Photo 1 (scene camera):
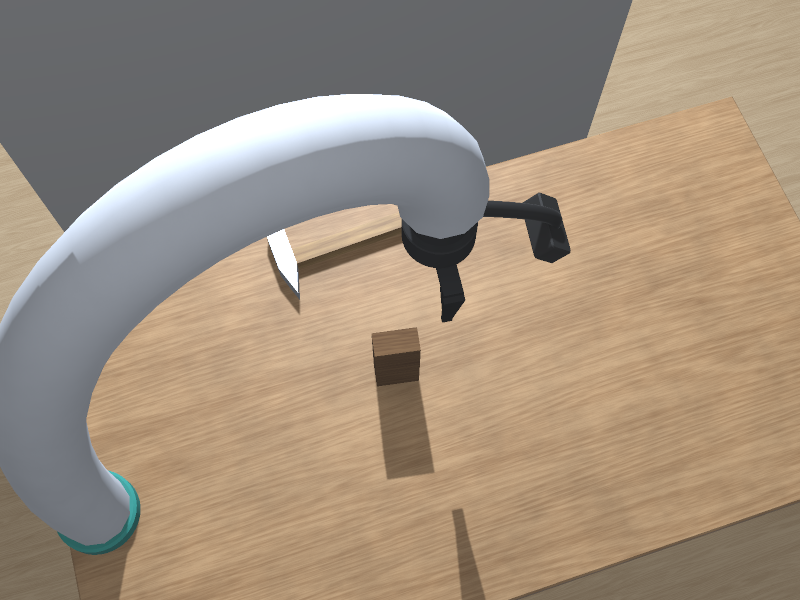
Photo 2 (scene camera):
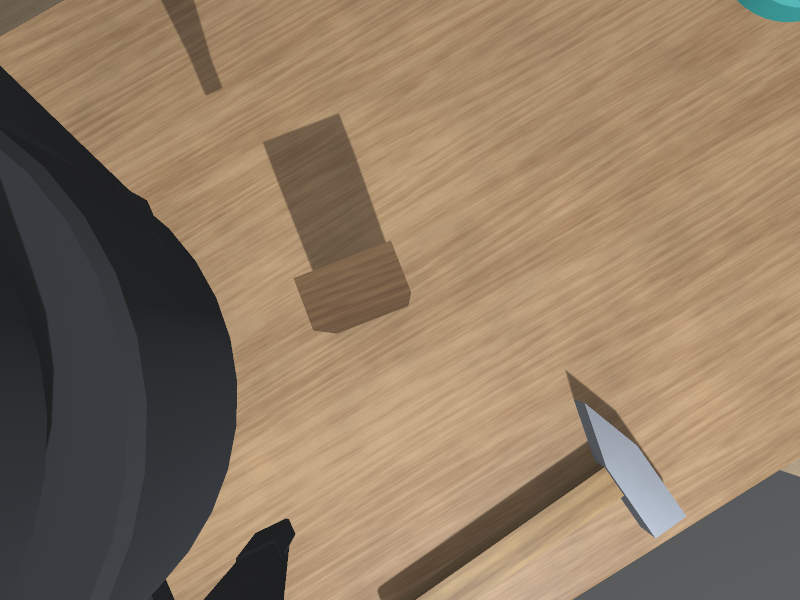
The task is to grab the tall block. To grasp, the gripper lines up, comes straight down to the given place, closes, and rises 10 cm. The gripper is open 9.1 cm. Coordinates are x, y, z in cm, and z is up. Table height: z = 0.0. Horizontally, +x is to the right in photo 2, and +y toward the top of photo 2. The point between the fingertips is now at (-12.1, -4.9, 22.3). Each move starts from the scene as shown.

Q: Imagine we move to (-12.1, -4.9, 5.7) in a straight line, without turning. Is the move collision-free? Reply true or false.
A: true

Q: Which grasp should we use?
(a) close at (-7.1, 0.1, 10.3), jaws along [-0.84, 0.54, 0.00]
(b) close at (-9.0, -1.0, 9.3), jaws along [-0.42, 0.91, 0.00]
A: (b)

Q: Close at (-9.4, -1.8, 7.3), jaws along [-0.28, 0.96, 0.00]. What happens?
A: It's held firmly, and lifts cleanly.

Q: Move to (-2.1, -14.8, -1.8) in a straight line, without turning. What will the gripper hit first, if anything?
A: The hammer

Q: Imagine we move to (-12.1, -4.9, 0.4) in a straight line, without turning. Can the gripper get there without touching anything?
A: No

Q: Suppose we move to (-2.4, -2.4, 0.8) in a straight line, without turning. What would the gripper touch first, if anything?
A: The tall block

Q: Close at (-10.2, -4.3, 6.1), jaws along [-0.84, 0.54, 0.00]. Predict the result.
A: It slips out as the fingers close.

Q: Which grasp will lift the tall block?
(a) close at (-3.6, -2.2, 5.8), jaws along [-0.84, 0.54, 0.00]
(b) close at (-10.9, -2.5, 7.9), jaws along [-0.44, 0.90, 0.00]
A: (b)

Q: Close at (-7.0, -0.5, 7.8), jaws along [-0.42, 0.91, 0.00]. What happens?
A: It's held firmly, and lifts cleanly.

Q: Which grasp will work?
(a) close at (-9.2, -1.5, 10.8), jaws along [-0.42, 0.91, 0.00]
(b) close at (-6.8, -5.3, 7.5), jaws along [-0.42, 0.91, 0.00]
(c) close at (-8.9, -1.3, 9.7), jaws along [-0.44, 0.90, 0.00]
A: (c)

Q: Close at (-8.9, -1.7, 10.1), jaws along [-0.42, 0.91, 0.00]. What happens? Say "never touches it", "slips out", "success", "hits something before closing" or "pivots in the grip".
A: success
